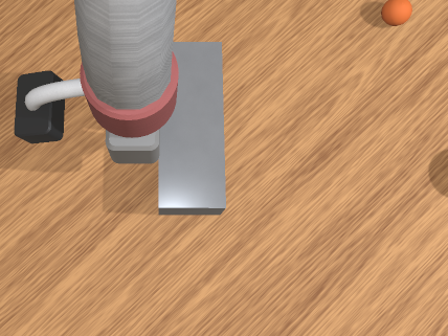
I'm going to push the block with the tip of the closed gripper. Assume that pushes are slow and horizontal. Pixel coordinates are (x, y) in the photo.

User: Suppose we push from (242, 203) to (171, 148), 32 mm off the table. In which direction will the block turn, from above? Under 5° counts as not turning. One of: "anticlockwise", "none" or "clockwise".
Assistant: clockwise
